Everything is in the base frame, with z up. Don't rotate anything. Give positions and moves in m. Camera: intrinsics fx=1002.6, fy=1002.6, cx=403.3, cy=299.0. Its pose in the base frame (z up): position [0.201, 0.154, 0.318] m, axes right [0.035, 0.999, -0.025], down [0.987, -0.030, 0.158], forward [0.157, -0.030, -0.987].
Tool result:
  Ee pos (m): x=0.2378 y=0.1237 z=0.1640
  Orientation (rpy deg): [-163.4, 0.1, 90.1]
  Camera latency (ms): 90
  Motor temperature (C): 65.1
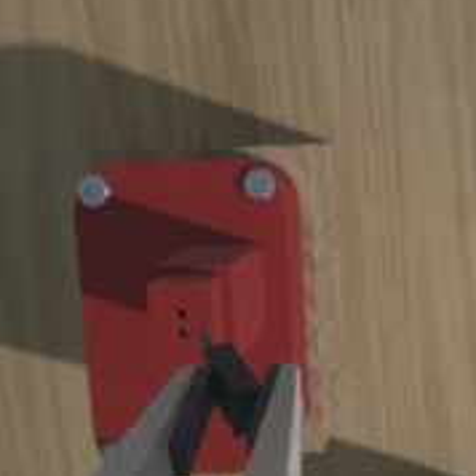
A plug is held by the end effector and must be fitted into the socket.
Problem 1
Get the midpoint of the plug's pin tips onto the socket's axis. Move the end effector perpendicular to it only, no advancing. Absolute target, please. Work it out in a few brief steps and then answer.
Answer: Now at x=0.2378 y=0.1237 z=0.1640
Move by x=-0.0017 y=-0.0065 z=0.0000
x: 0.2378 - 0.0017 = 0.2361
y: 0.1237 - 0.0065 = 0.1172
z: 0.1640 + 0.0000 = 0.1640
Answer: x=0.2361 y=0.1172 z=0.1640
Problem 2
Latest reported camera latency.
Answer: 90 ms
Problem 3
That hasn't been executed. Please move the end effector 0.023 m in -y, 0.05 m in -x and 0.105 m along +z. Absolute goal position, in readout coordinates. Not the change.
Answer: x=0.1878 y=0.1007 z=0.2690
